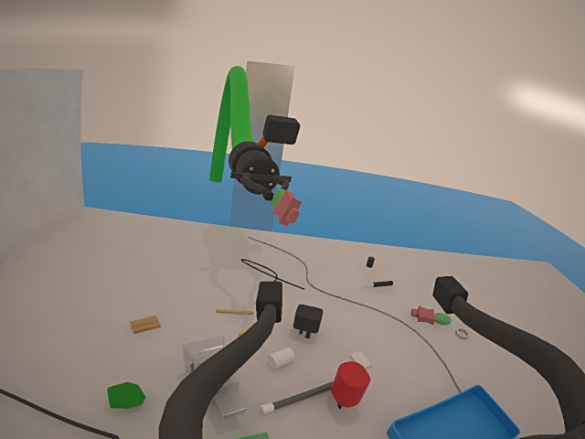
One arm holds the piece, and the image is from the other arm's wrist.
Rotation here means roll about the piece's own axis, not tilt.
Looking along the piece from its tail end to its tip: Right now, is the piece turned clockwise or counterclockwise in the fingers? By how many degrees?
23 degrees counterclockwise
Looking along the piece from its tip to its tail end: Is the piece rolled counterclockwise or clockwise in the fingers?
Clockwise
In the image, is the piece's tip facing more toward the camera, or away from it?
Toward
